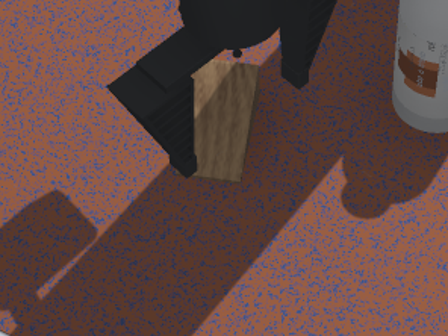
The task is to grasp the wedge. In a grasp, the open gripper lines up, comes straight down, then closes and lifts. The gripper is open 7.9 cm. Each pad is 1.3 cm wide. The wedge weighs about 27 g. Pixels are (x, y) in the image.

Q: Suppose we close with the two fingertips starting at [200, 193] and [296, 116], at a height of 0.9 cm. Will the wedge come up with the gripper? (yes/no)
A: no
